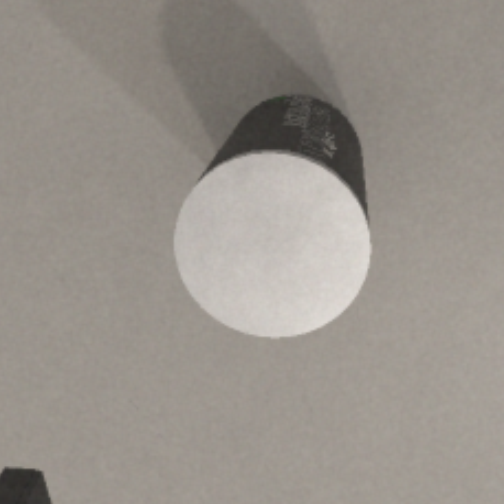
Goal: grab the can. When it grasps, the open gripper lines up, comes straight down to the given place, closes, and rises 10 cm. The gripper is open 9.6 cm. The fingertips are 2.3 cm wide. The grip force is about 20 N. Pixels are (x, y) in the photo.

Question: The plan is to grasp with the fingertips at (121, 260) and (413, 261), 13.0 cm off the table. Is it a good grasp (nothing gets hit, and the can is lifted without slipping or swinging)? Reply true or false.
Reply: false
